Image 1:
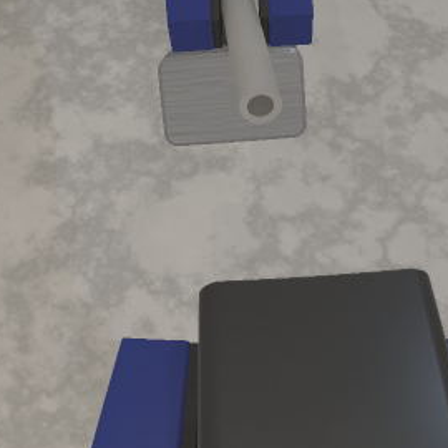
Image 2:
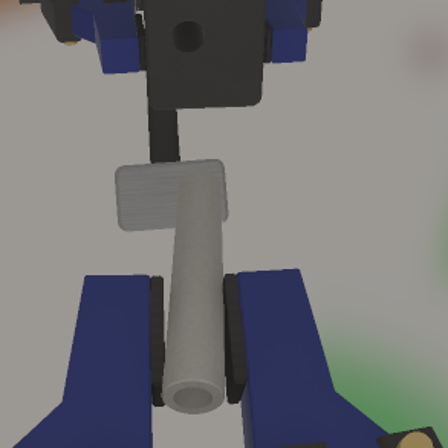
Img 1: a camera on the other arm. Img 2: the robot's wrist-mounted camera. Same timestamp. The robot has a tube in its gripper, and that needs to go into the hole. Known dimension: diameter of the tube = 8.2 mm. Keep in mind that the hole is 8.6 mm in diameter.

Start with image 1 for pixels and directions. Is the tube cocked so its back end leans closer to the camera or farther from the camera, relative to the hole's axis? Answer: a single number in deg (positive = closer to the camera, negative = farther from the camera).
-2
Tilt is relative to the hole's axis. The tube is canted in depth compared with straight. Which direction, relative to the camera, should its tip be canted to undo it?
Away from the camera
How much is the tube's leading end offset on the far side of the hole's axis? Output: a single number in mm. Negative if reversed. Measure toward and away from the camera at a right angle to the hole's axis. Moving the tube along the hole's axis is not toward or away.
-12
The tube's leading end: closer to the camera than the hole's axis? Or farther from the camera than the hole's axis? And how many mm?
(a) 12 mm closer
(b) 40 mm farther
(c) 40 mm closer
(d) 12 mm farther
a
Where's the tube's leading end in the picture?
(260, 106)
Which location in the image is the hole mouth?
(281, 356)
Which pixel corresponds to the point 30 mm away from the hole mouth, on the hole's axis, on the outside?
(269, 213)
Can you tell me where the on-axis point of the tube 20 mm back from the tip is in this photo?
(248, 52)
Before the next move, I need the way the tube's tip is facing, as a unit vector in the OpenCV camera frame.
[0.16, 0.57, -0.81]
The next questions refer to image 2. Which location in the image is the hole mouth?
(188, 36)
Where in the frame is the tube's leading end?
(199, 187)
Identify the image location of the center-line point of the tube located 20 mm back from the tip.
(197, 254)
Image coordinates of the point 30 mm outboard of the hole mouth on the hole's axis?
(196, 93)
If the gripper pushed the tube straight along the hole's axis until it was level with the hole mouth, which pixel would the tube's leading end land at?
(186, 78)
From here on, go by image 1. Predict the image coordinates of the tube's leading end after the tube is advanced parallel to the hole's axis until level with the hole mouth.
(277, 315)
